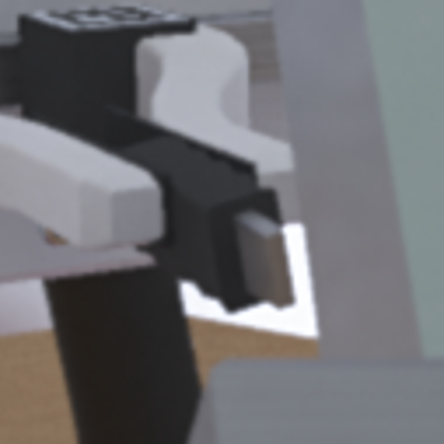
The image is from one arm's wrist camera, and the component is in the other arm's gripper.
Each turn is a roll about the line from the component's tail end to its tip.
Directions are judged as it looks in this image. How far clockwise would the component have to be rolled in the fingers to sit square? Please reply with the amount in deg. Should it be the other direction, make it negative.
10
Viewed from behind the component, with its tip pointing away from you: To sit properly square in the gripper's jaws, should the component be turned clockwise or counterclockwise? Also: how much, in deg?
counterclockwise, 10°
